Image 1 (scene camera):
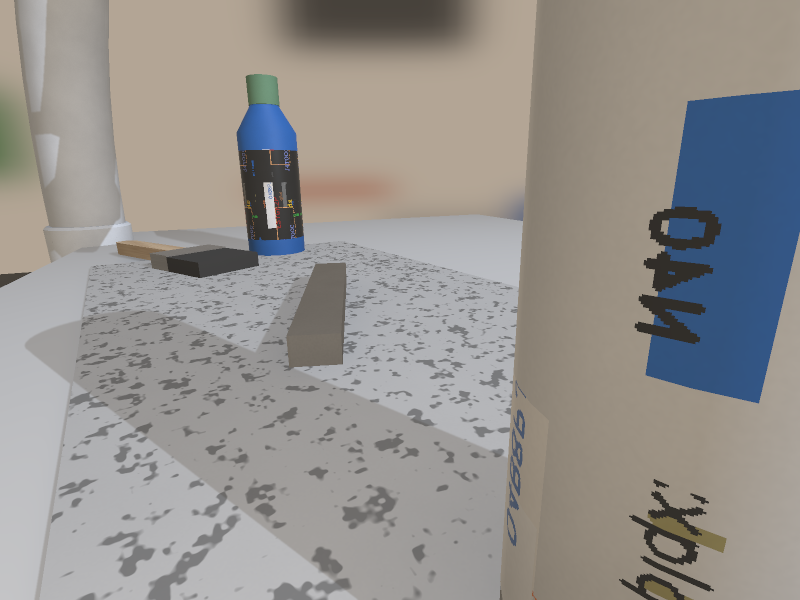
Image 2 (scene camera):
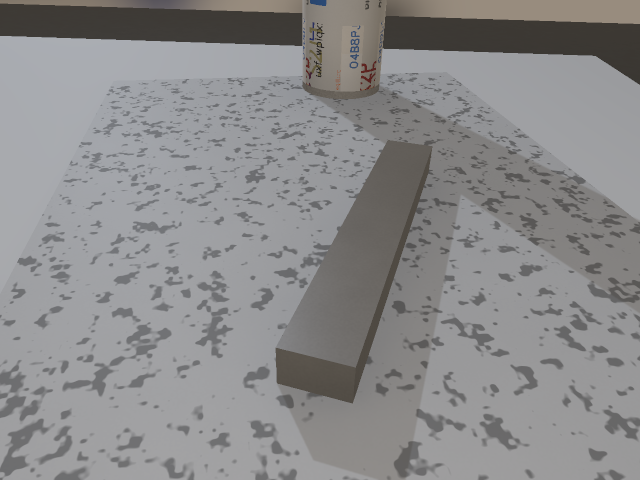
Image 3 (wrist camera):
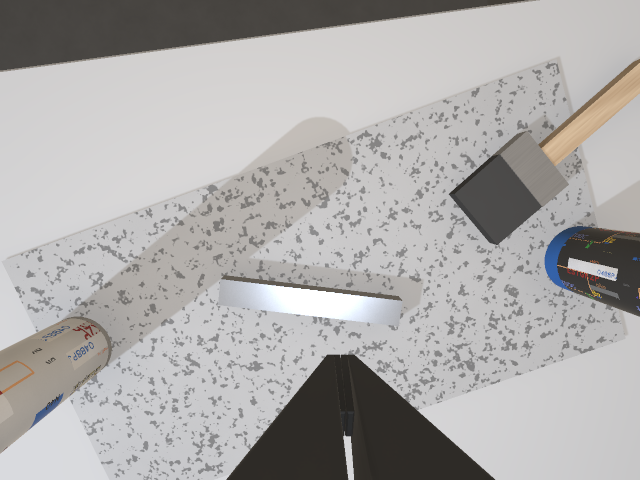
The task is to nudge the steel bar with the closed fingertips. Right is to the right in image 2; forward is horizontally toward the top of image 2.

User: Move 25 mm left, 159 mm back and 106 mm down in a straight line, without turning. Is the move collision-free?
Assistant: No.
